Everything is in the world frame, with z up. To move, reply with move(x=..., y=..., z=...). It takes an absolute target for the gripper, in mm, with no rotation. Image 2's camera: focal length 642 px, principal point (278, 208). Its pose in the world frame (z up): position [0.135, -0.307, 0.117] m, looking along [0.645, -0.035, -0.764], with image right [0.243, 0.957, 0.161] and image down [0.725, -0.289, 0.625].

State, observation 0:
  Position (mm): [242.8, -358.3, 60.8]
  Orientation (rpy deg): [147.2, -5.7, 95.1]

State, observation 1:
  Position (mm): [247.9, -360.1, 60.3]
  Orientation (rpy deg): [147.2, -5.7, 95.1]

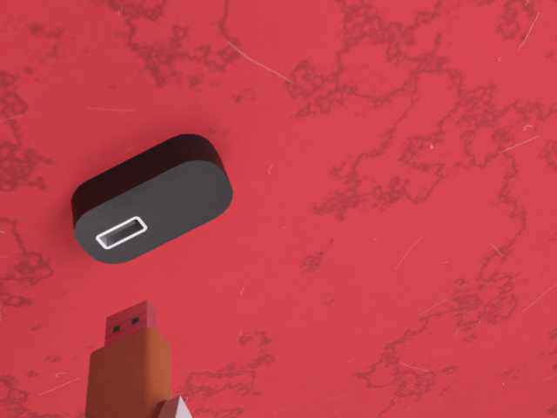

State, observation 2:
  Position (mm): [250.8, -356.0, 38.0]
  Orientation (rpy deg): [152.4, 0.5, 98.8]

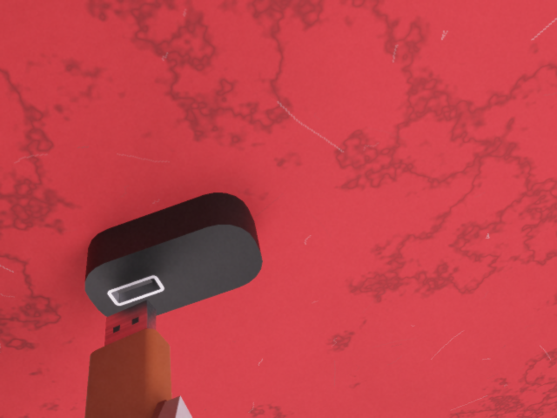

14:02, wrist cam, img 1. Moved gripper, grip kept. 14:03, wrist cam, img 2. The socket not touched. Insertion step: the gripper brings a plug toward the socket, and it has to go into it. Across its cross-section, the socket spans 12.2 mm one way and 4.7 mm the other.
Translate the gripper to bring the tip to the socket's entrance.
move(x=250.7, y=-354.7, z=30.7)
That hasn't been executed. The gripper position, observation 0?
[242.8, -358.3, 60.8]
